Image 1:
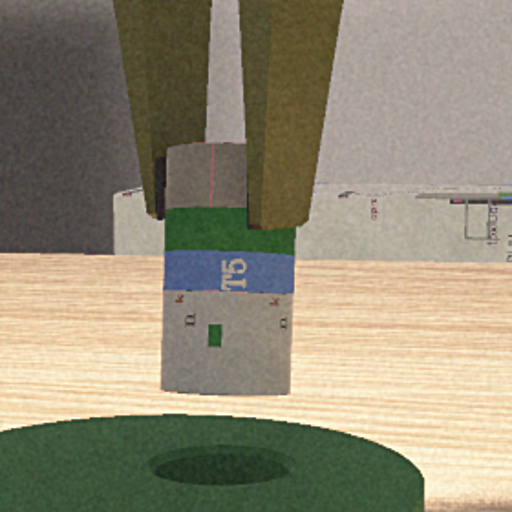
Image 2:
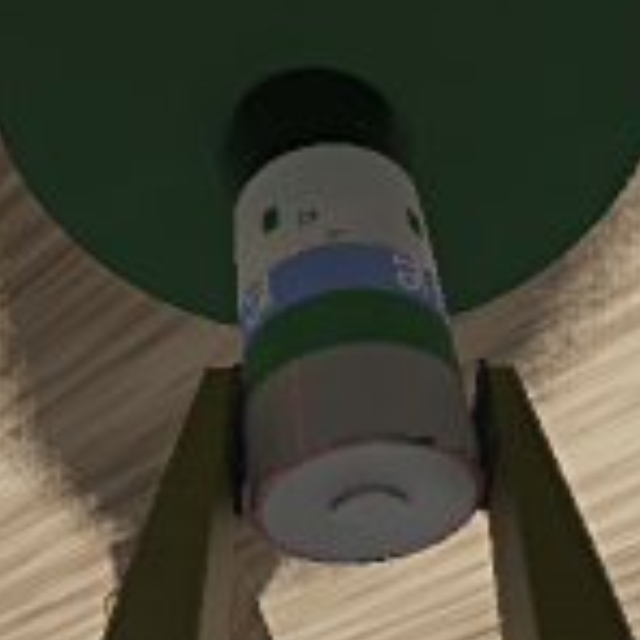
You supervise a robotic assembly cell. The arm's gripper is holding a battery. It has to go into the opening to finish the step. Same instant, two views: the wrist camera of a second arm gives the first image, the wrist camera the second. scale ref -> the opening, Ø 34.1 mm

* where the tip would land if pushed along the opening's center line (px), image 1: [225, 459]
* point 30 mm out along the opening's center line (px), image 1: [220, 347]
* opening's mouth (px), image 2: [313, 152]
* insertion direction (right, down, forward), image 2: [0.00, -0.71, 0.70]
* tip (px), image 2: [327, 217]
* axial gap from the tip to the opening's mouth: 18 mm
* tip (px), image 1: [225, 392]
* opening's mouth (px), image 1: [221, 464]

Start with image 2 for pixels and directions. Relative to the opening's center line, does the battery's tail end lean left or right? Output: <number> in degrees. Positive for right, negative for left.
5.8

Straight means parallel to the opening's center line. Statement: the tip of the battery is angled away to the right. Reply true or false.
false
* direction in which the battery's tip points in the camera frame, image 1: [-0.03, 1.00, 0.04]
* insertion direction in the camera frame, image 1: [0.00, 0.98, 0.20]

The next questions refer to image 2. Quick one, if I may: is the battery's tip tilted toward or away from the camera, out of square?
Toward

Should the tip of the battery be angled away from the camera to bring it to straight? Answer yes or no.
yes
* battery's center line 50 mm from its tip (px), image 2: [360, 443]

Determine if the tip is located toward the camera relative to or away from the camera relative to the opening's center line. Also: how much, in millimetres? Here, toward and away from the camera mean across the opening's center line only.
away, 4 mm

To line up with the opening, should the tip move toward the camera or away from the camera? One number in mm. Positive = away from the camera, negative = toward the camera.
-4
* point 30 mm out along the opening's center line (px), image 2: [310, 239]
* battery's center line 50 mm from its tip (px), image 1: [231, 194]
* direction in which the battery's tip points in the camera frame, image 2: [-0.10, -0.79, 0.60]
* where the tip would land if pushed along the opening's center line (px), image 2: [327, 168]

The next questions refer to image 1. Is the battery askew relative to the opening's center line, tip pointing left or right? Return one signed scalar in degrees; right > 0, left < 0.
-2.2

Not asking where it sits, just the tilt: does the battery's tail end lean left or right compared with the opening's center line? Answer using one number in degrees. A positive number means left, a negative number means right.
-2.2
